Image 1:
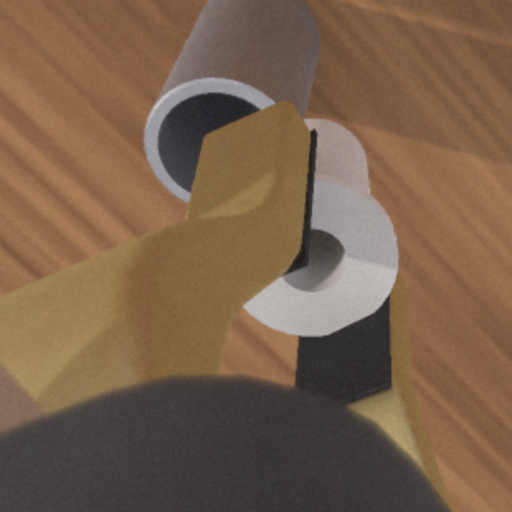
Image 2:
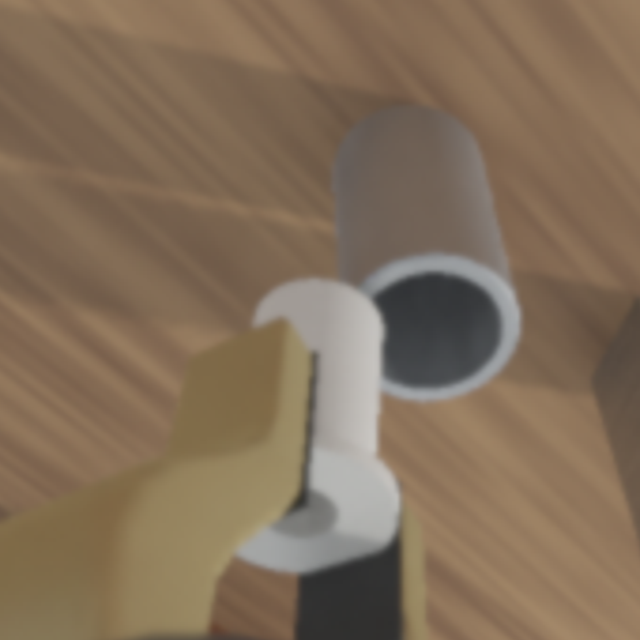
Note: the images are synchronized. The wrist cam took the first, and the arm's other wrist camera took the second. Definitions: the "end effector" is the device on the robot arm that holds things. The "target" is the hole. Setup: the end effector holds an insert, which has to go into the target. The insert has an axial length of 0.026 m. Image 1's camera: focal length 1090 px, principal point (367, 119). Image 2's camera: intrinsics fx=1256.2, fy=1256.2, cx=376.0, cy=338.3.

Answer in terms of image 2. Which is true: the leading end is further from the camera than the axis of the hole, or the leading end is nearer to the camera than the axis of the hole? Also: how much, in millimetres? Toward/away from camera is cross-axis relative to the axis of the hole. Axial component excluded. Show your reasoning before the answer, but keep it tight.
Image 2: leading end at (318, 327), hole at (430, 332)
Image 1: leading end at (313, 168), hole at (219, 148)
Let g be the gap along the axis, d the offset away from image 2's camera, and s the offset to the right in image 2
s ≈ -12.7 mm
In image 2 it looks -2.3 mm out along the axis: 0.59 g + 0.8 d + 0.06 s = -2.3
In image 1 it looks -1.6 mm out along the axis: 0.51 g - 0.79 d + 0.35 s = -1.6
Solving: g = 1.2 mm, d = -2.8 mm
=> 2.8 mm nearer

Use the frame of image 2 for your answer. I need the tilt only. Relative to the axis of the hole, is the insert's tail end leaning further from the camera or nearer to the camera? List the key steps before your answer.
Leading end at (318, 327)
20 mm back along its center line: (303, 462)
If it were straight, that would be at (320, 445)
The difference has a component of 17.1 px further from the camera
At about 7.52 px/mm, that's 17.1 / 7.52 = 2.3 mm
Its tail end leans asin(2.3 / 20) = 7° that way, so its leading end points nearer to the camera
=> further

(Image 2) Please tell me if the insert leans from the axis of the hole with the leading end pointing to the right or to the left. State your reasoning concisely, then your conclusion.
Leading end at (318, 327)
20 mm back along its center line: (303, 462)
If it were straight, that would be at (320, 445)
The difference has a component of 18.6 px to the left
At about 9.98 px/mm, that's 18.6 / 9.98 = 1.9 mm
Its tail end leans asin(1.9 / 20) = 5° that way, so its leading end points to the right
=> right
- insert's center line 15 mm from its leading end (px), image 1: (312, 216)
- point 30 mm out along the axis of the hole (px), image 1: (173, 278)
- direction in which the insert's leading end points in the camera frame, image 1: [-0.04, -0.34, 0.94]
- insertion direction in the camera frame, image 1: [0.05, -0.45, 0.89]
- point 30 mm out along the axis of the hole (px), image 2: (456, 518)
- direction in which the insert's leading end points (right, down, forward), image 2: [0.04, -0.68, 0.73]
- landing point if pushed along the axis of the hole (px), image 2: (318, 321)
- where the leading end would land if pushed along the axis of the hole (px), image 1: (314, 164)
